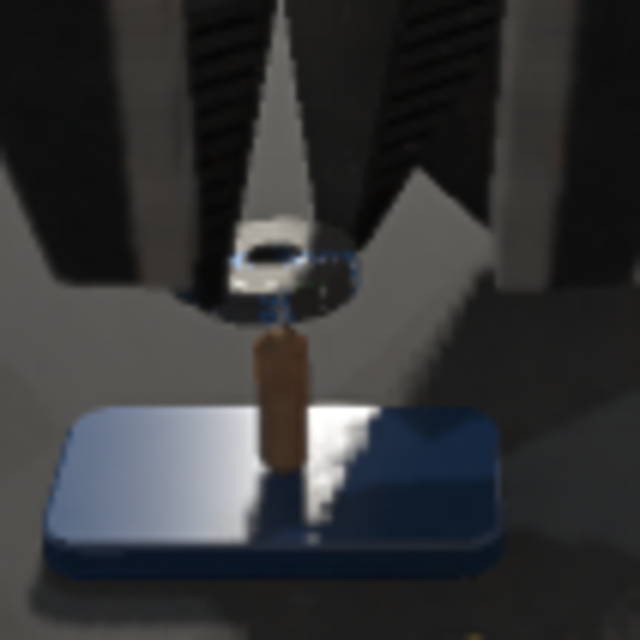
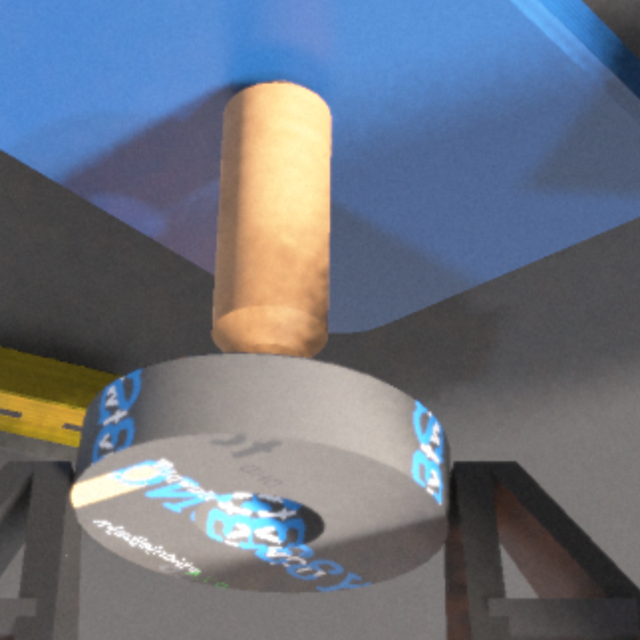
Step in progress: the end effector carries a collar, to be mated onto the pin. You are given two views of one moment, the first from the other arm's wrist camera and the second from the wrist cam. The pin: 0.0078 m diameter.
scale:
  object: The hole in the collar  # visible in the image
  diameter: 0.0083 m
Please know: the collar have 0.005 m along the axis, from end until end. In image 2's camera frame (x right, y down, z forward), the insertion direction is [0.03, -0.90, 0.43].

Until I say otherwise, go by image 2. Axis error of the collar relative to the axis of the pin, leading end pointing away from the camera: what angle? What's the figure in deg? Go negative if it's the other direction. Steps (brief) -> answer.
Leading end at [265, 445]
10 mm back along its center line: [253, 590]
If it were straight, that would be at [260, 592]
The difference has a component of 1.5 px toward the camera
At about 5.59 px/mm, that's 1.5 / 5.59 = 0.3 mm
Its rear end leans asin(0.3 / 10) = 2° that way, so its leading end points away from the camera
Answer: 2

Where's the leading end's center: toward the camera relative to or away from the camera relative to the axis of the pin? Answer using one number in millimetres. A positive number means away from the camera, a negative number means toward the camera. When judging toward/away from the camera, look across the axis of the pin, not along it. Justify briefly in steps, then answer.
Image 2: leading end at [265, 445], pin at [269, 359]
Image 1: leading end at [276, 289], pin at [280, 333]
Let g be the gap along the axis, d the offset away from image 2's camera, and s the offset to the right in image 2
s ≈ 0.0 mm
In image 2 it looks 5.5 mm out along the axis: 0.87 g + 0.49 d = 5.5
In image 1 it looks 6.2 mm out along the axis: 0.89 g - 0.33 d + 0.3 s = 6.2
Solving: g = 6.7 mm, d = -0.7 mm
Answer: -0.7
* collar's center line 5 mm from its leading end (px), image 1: [273, 257]
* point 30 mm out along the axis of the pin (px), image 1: [274, 136]
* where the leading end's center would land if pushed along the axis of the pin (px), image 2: [268, 354]
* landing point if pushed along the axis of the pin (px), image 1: [277, 331]
